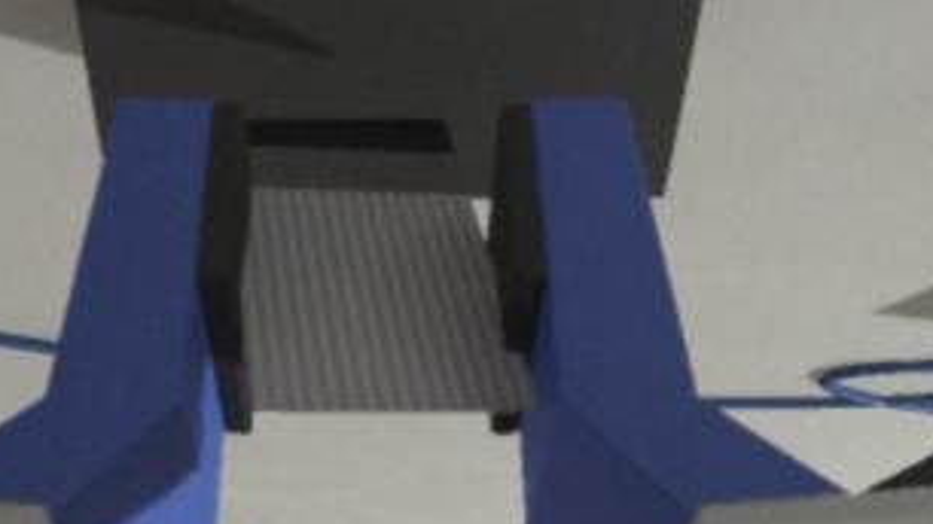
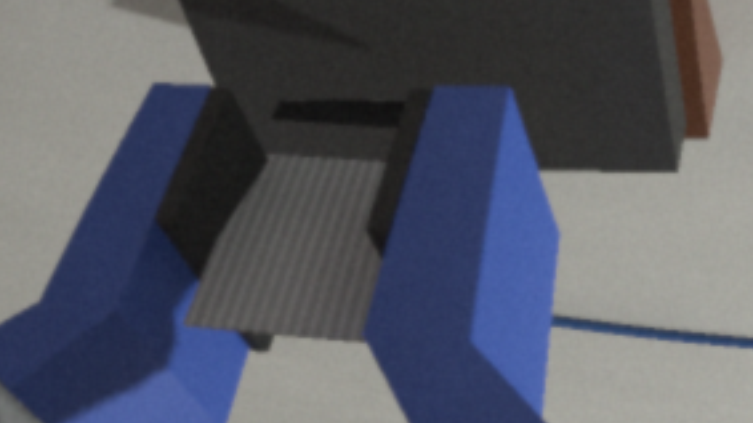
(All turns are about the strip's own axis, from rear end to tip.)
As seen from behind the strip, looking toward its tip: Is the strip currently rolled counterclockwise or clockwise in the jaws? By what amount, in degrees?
Clockwise, 9°
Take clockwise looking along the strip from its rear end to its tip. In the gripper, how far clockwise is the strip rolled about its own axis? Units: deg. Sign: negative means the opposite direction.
9
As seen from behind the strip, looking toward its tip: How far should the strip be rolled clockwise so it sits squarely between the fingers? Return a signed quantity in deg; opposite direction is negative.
-9
